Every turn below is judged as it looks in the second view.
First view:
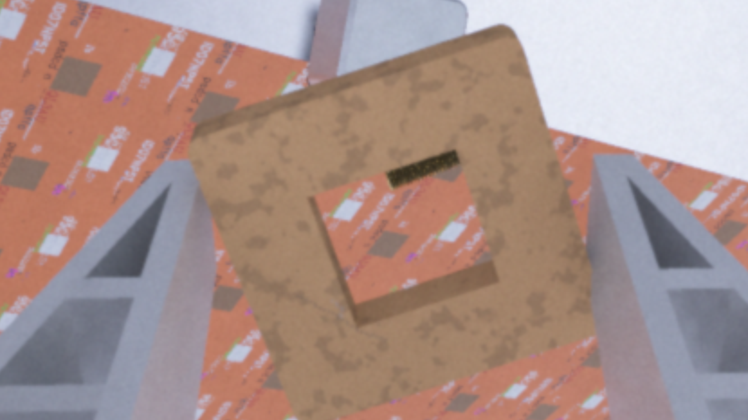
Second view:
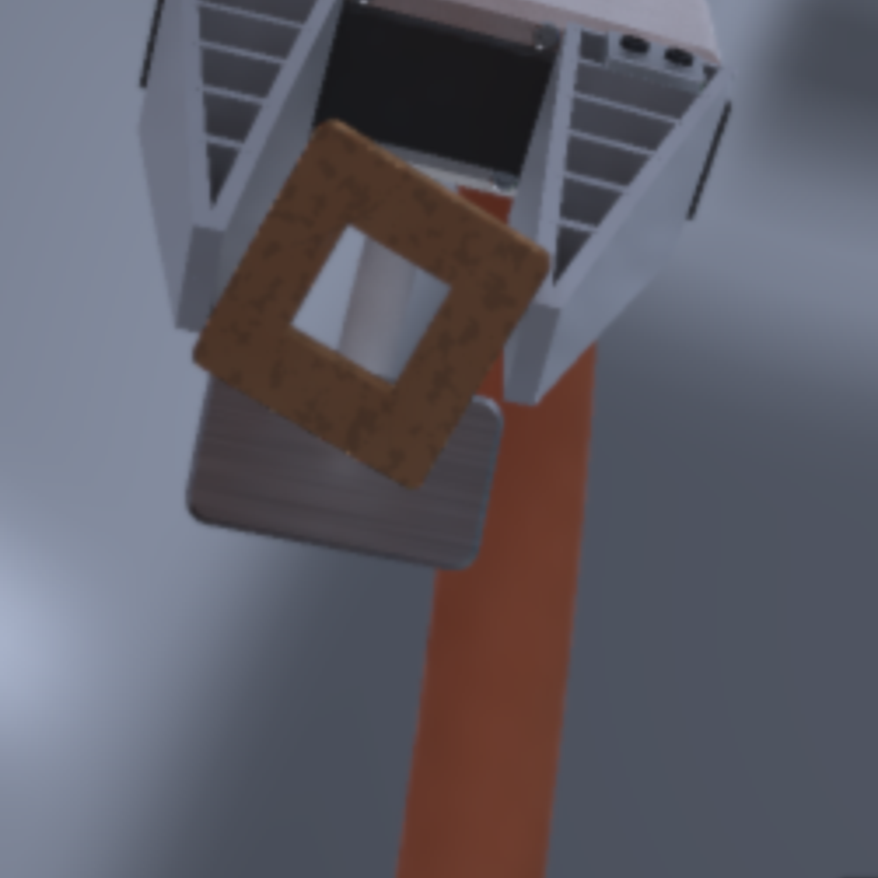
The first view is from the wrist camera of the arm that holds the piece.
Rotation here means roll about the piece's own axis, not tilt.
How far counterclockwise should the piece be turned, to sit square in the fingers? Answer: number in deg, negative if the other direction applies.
17.4
